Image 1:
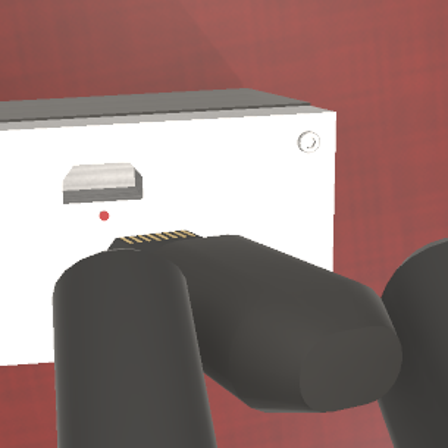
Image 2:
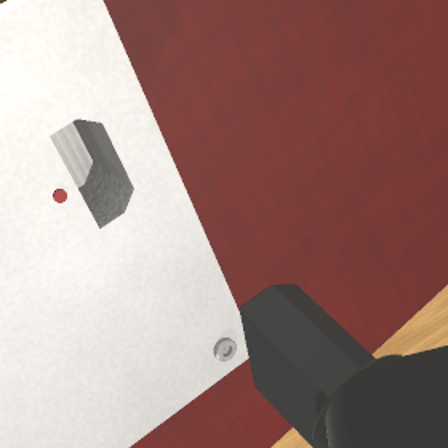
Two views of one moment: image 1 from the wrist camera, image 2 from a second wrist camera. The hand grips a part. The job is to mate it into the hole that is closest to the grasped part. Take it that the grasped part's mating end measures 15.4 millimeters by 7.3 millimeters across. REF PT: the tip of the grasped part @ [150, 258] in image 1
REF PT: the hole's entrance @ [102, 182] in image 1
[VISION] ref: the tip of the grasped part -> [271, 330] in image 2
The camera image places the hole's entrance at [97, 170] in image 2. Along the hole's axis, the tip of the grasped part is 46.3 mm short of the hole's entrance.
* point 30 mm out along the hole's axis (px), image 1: [116, 215]
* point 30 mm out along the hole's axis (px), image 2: [205, 242]
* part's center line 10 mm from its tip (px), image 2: [330, 388]
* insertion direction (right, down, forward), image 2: [-0.57, -0.49, 0.66]
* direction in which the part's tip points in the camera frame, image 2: [-0.63, -0.66, 0.40]
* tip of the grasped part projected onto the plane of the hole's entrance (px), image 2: [91, 199]
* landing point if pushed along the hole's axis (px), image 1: [119, 196]
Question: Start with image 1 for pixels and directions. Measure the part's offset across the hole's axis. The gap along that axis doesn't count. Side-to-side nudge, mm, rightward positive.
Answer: -3.3 mm
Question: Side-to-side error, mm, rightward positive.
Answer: 3.3 mm
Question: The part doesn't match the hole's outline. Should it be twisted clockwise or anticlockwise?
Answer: anticlockwise
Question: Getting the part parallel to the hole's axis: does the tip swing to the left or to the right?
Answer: right
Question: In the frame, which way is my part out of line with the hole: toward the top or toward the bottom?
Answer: bottom
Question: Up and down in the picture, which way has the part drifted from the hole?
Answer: Down
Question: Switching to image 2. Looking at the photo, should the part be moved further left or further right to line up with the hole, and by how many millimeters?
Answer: Further right, 1.6 mm
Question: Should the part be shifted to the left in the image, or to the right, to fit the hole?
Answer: It should be shifted to the right.
